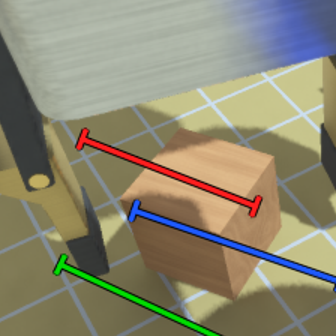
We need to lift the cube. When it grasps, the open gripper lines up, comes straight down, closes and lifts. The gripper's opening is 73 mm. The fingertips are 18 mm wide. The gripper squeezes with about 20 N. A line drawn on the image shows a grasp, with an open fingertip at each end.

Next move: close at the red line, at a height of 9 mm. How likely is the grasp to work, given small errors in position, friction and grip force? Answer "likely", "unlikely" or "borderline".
unlikely
